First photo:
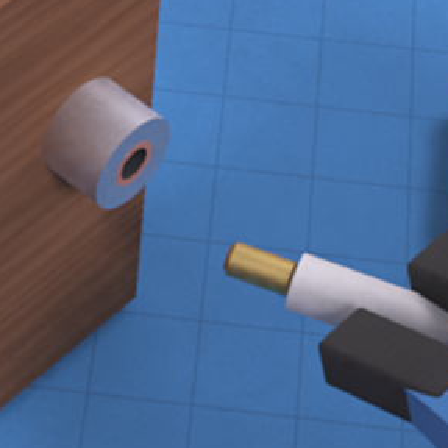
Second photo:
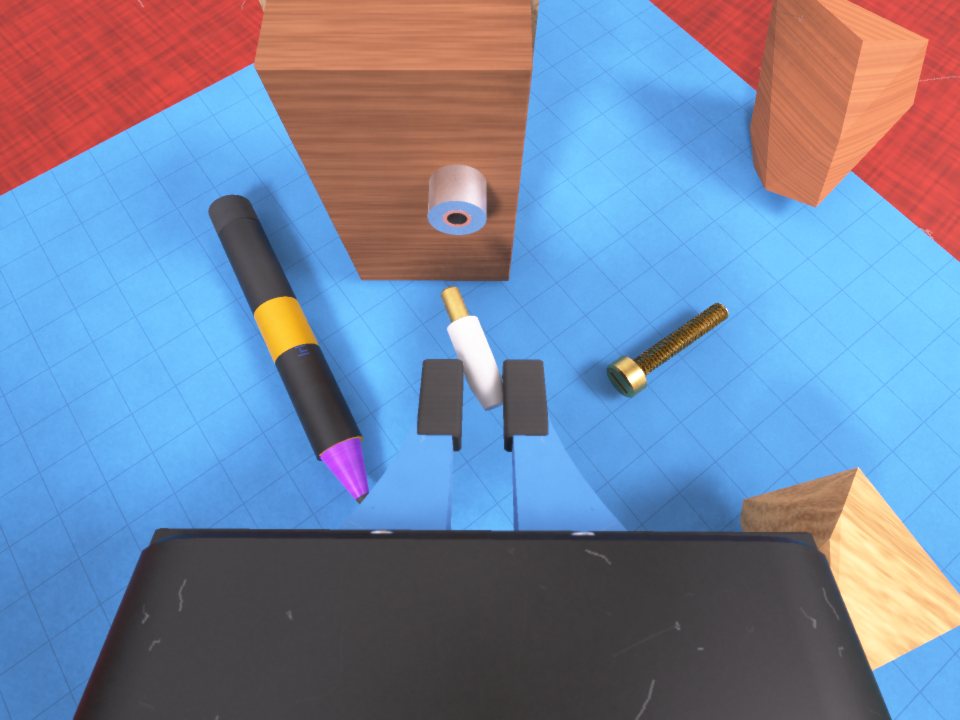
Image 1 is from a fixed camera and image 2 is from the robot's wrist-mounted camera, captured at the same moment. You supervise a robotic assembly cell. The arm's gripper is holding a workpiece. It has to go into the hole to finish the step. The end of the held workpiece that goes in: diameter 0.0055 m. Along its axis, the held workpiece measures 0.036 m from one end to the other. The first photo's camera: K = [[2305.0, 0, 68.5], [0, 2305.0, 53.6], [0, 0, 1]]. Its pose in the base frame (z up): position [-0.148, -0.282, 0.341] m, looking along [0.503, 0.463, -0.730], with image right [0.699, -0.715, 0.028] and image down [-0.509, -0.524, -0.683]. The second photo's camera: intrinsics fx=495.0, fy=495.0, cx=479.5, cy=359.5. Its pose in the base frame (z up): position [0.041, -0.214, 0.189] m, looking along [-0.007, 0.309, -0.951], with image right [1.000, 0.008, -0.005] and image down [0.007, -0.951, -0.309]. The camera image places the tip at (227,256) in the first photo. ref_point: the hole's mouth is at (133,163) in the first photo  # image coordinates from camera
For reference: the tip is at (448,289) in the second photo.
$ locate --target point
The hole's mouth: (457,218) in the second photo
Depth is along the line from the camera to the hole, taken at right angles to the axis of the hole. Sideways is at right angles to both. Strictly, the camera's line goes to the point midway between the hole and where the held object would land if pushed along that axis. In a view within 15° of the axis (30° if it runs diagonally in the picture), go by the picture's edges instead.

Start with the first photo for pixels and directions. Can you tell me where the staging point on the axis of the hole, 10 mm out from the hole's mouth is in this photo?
(180,198)

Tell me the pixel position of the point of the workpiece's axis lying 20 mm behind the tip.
(351,301)

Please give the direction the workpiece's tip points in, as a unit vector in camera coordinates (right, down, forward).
[-0.92, -0.32, 0.23]

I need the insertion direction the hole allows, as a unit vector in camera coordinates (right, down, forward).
[-0.72, -0.52, 0.46]

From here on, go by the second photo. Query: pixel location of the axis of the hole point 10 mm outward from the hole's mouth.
(456,249)

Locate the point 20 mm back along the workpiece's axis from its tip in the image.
(474,353)

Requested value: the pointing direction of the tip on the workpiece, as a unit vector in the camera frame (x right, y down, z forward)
[-0.36, -0.89, 0.27]

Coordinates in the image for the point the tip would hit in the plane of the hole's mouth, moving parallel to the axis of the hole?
(450,222)

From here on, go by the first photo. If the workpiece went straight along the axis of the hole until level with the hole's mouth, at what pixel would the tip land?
(124,179)

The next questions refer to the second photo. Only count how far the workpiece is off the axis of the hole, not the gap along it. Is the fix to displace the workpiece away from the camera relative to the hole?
No

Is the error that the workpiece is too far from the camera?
Yes

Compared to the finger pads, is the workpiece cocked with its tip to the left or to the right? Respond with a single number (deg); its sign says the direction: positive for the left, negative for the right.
21

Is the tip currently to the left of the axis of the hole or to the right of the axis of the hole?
Left

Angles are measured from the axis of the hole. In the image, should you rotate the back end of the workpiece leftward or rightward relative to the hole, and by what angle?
Leftward, 21°

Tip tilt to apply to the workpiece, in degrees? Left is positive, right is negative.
-21°
